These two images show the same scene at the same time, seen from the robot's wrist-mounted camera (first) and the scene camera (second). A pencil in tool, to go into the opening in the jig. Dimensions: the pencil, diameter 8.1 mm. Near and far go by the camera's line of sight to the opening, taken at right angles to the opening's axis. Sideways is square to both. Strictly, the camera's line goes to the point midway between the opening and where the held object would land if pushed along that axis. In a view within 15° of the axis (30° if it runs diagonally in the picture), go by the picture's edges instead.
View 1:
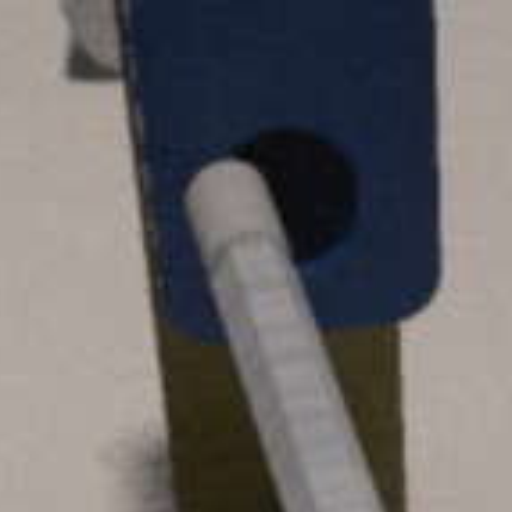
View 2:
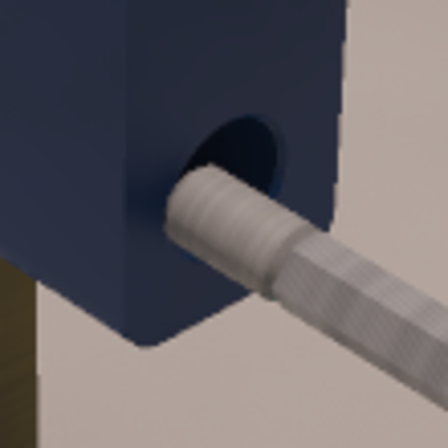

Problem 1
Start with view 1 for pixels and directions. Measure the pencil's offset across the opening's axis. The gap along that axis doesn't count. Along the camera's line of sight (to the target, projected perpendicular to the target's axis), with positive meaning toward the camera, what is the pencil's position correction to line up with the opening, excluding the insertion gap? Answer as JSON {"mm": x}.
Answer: {"mm": -3}

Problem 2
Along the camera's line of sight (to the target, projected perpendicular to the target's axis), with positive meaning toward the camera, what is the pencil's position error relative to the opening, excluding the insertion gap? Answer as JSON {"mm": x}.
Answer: {"mm": 3}

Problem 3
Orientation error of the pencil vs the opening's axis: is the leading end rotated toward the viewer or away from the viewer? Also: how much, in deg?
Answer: 6.7° toward

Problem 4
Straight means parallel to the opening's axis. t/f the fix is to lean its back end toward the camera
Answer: true

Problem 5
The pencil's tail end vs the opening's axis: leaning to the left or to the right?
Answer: right

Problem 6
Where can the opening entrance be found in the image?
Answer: x=288, y=203

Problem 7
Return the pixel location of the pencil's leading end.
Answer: x=224, y=193

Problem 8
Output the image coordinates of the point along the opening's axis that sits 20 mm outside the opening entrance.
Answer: x=311, y=305

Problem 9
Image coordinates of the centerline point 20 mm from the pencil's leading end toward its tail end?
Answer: x=266, y=314

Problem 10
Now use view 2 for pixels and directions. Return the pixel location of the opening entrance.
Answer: x=228, y=189

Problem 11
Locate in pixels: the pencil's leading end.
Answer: x=186, y=198

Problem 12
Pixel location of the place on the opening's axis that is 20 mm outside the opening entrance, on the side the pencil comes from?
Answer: x=385, y=281

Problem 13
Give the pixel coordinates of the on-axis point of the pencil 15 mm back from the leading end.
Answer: x=311, y=276

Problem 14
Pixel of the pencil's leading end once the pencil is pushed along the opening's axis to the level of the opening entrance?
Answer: x=181, y=196

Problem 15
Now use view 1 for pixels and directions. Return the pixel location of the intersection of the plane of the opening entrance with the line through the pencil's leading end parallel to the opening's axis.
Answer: x=224, y=190
